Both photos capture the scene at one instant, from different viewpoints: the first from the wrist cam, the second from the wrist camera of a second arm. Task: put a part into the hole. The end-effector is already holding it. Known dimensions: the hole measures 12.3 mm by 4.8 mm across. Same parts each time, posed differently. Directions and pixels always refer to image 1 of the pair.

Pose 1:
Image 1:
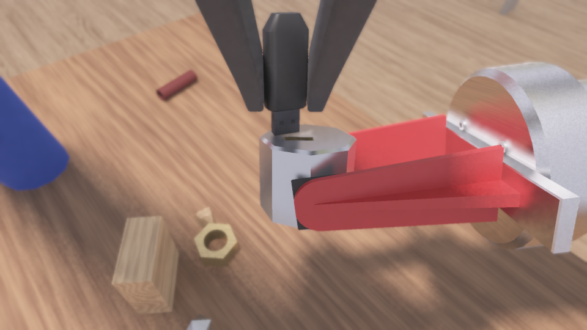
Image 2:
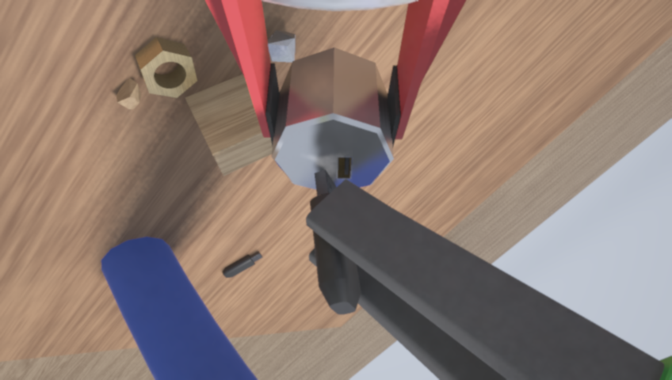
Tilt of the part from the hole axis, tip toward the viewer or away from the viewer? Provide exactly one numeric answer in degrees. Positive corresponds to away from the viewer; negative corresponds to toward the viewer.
+7

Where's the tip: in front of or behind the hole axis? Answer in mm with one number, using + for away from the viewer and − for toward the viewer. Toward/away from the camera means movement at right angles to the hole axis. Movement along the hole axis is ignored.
+7

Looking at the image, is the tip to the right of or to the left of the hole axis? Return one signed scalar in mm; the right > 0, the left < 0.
-6

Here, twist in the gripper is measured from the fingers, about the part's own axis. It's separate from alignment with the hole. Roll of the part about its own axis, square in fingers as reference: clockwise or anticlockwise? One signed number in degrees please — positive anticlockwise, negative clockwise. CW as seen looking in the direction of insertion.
+21

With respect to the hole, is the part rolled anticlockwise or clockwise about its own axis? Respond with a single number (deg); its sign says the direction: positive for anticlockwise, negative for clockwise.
+21

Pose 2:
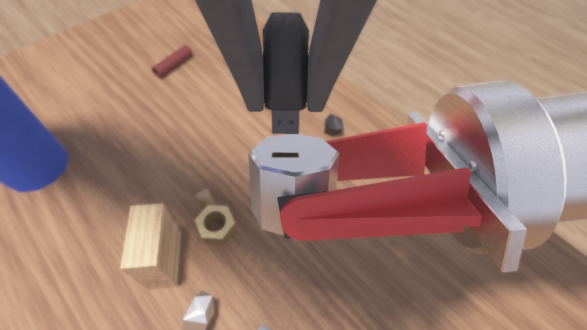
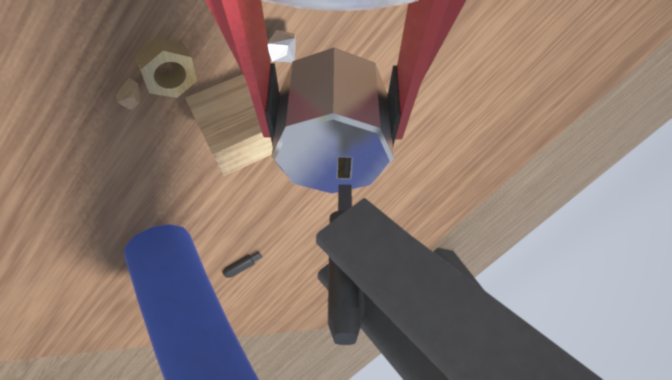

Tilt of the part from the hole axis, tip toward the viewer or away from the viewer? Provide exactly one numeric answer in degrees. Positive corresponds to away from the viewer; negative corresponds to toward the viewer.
0

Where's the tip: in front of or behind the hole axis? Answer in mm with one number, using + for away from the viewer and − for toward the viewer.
0

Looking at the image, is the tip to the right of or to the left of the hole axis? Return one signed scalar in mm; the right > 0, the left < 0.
0

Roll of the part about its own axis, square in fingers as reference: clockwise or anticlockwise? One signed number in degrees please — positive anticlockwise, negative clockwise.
0

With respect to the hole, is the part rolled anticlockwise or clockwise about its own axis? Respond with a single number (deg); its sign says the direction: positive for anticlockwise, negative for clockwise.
0

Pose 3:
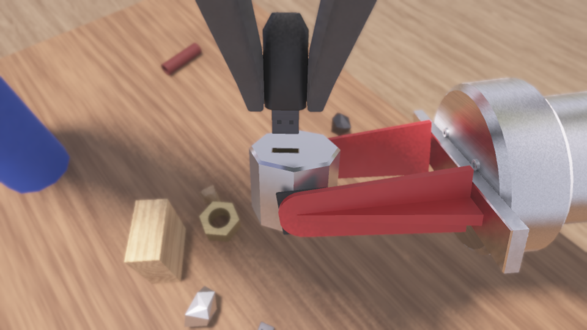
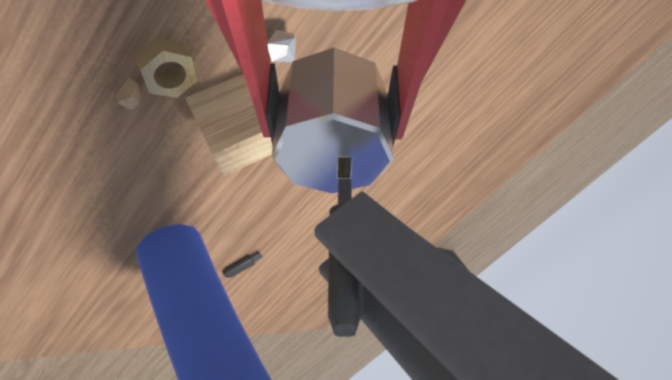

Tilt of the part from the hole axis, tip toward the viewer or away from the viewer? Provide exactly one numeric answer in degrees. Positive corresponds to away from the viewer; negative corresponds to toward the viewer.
0

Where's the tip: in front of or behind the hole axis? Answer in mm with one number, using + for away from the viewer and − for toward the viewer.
0

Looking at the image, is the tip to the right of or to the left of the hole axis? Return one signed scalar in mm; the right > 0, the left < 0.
0

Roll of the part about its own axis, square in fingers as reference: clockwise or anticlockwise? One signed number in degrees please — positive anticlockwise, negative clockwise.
-2

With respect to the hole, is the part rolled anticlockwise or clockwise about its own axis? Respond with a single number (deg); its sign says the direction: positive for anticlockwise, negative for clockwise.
0

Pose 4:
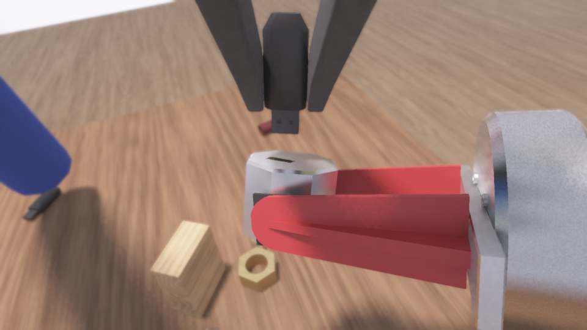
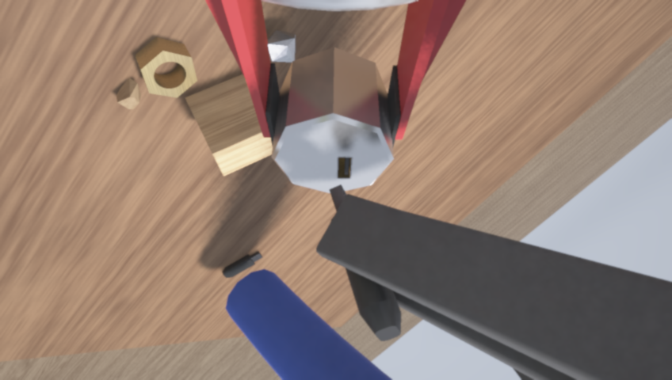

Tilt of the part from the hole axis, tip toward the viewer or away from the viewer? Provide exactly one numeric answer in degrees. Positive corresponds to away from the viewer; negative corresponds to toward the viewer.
+15

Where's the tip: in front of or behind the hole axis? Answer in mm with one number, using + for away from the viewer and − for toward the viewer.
+1

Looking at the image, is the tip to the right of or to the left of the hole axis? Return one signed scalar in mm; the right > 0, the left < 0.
+1

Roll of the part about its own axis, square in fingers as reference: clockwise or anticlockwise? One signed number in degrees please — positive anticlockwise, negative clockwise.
-5

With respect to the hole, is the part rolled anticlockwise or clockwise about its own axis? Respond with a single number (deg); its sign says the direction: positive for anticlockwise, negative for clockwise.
+19

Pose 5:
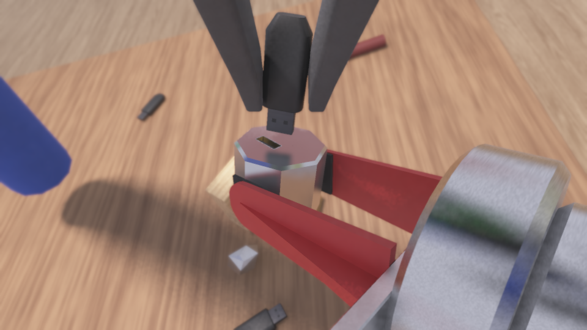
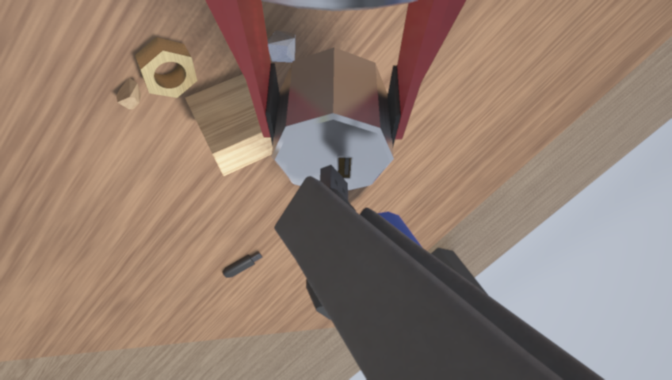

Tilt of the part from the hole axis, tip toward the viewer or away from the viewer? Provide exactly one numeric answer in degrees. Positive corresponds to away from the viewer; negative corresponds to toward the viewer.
+2

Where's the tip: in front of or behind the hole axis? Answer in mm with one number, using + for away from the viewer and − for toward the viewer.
0

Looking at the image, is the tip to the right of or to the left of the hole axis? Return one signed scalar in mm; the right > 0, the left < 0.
+5

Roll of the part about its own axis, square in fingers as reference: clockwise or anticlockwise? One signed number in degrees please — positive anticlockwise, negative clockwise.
-14

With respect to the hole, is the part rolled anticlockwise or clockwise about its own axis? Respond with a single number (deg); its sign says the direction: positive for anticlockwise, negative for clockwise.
+31

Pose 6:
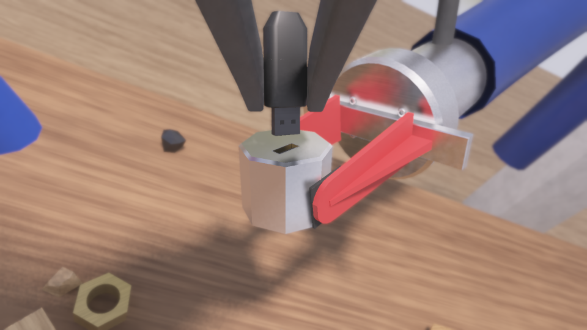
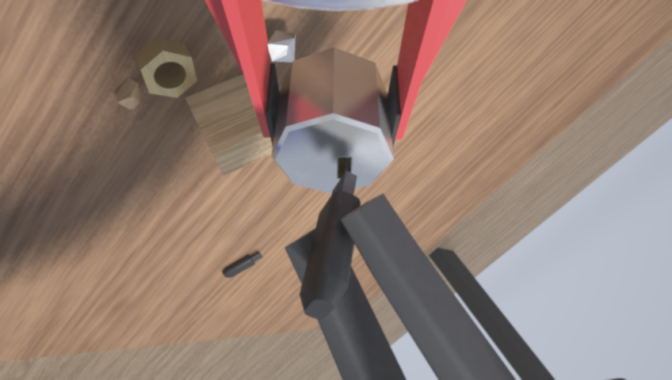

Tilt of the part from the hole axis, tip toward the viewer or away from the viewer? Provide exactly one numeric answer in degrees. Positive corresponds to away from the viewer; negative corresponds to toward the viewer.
-12

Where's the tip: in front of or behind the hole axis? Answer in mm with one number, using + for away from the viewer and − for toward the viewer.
0

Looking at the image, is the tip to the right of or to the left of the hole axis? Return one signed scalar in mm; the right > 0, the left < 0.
0

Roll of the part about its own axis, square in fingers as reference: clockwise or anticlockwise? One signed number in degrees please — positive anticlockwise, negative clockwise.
+23

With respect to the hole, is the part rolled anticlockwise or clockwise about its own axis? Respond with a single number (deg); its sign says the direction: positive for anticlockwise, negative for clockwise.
-22
